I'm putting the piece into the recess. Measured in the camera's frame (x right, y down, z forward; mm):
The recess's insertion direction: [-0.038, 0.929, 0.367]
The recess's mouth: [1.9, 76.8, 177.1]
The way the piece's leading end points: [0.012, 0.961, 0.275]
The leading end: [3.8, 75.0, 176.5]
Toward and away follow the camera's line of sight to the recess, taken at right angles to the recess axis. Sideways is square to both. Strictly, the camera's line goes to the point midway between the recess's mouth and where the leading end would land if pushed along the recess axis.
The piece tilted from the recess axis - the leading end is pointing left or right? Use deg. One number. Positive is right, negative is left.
3.2

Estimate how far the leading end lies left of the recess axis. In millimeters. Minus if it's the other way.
-1.8

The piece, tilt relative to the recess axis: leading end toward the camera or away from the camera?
toward

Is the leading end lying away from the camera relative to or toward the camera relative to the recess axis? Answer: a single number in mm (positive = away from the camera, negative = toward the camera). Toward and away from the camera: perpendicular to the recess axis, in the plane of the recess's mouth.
0.2
